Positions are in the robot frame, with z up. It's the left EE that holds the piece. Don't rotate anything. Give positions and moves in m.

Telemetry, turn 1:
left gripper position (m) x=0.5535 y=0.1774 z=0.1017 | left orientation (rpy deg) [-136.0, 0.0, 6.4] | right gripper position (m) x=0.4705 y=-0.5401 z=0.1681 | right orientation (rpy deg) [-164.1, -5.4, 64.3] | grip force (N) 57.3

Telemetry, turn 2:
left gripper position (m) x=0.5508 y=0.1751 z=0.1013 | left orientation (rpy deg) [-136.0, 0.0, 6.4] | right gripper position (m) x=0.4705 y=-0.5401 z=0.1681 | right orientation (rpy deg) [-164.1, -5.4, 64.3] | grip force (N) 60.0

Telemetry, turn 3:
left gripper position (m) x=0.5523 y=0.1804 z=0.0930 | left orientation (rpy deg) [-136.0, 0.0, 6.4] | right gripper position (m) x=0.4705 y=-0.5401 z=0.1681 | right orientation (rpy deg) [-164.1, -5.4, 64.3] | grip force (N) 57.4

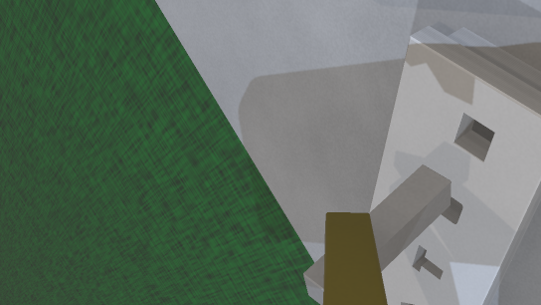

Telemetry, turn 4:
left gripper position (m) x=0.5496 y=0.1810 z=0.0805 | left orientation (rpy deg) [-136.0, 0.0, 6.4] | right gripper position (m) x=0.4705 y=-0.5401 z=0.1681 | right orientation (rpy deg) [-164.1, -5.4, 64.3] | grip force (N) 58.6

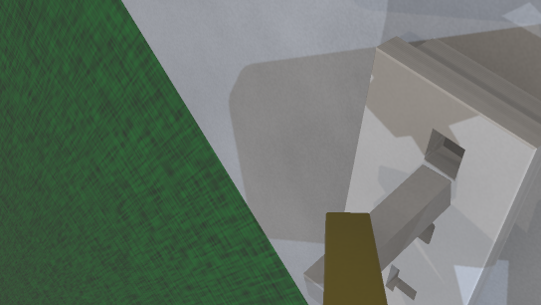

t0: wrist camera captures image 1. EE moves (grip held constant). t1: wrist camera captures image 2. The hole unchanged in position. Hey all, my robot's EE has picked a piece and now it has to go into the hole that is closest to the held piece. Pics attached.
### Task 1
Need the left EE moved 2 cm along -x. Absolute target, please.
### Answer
x=0.5296 y=0.1810 z=0.0805
